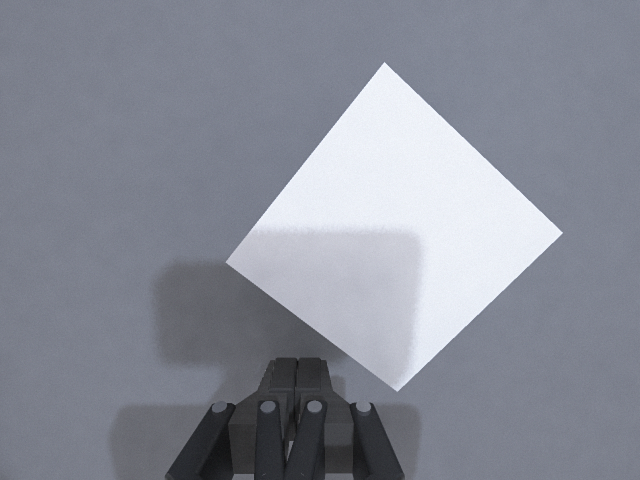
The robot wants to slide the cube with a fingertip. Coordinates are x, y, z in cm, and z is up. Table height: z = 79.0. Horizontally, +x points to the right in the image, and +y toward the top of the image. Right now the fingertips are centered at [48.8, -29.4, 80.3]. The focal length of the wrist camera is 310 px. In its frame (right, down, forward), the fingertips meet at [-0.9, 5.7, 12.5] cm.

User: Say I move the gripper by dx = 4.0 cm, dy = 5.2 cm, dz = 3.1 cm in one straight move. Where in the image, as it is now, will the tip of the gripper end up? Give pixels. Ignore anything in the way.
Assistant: [436, 290]

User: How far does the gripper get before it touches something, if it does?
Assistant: About 2.2 cm
